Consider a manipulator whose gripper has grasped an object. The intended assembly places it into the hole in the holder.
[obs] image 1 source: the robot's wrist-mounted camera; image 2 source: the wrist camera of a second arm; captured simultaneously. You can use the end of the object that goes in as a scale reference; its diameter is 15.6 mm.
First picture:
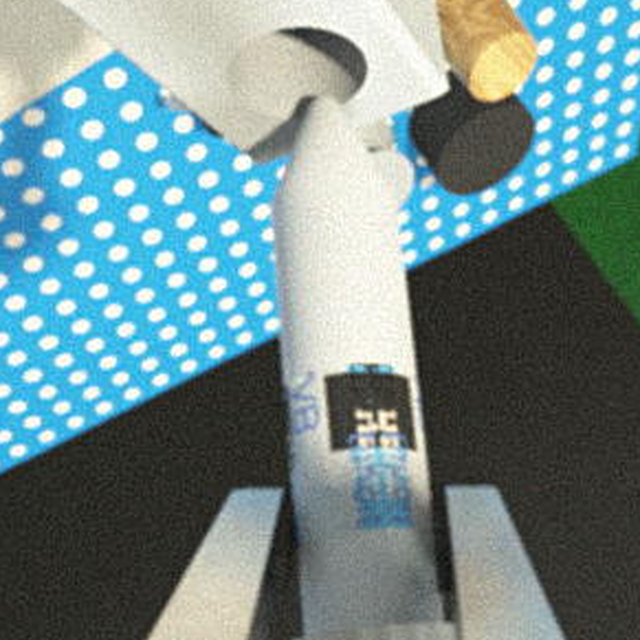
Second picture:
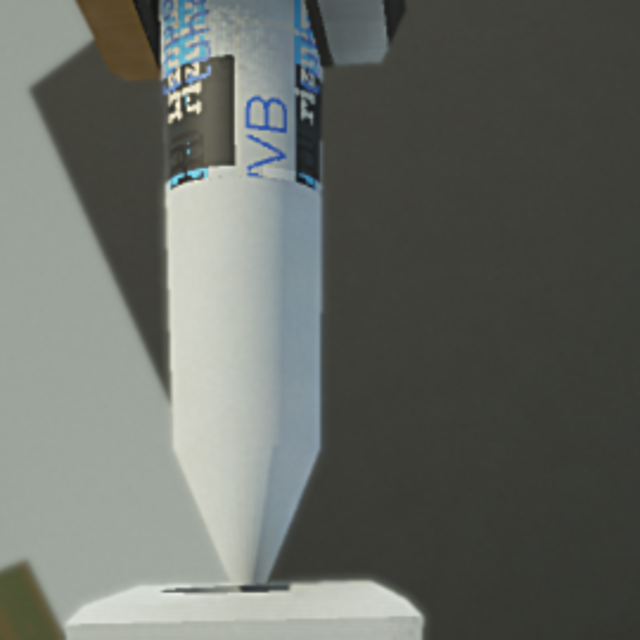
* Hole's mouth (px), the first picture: [298, 75]
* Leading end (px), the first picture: [323, 106]
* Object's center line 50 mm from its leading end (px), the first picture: [360, 487]
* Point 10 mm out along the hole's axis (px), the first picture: [306, 148]
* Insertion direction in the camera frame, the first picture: [-0.12, -0.97, 0.22]
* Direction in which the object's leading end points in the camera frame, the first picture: [-0.10, -0.97, 0.22]
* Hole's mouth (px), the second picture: [242, 588]
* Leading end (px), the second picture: [248, 583]
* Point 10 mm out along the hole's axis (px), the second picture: [239, 487]
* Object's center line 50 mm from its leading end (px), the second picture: [242, 58]
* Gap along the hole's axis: 0 mm
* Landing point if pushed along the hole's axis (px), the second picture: [248, 585]
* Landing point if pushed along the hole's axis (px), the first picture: [323, 105]
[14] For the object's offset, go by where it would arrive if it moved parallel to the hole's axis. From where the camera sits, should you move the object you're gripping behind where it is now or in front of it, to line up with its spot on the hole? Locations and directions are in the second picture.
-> In front
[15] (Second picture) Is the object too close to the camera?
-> No.
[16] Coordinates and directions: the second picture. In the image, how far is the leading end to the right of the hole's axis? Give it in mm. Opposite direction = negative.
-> 1
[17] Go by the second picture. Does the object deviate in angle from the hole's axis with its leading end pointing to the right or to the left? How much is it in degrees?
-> Left, 1°
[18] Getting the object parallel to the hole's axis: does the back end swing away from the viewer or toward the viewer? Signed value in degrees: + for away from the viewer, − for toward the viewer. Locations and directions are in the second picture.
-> 1
